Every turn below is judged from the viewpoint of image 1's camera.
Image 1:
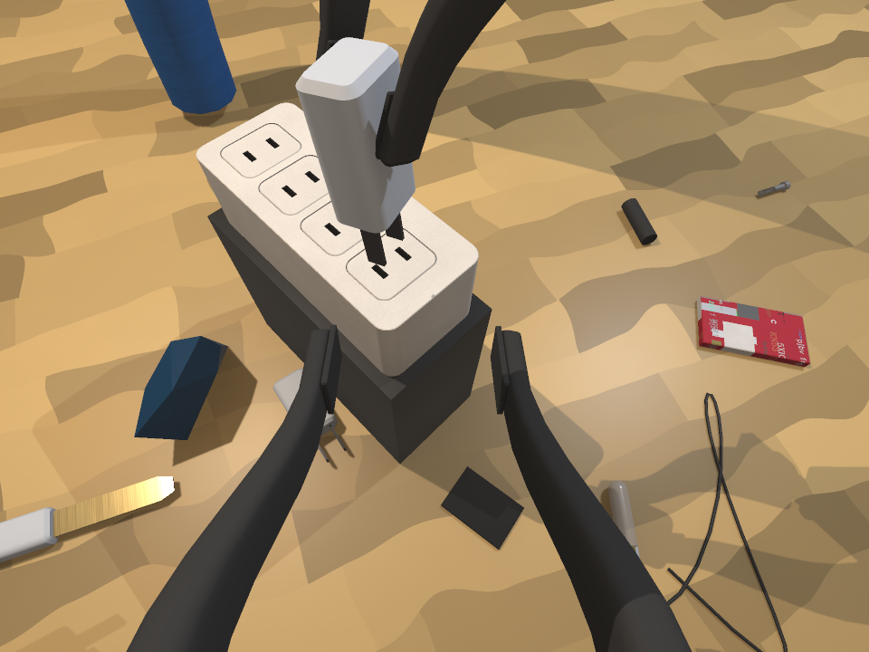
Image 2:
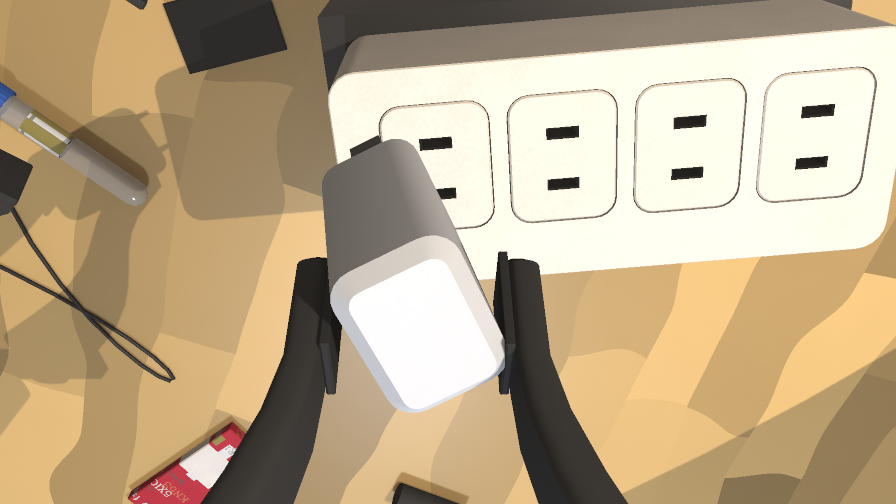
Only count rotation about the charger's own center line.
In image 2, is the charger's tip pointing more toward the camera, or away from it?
away

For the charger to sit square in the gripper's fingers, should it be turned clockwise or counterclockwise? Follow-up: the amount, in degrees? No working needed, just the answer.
clockwise, 25.2°

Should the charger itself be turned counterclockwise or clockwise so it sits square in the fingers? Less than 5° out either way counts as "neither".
clockwise
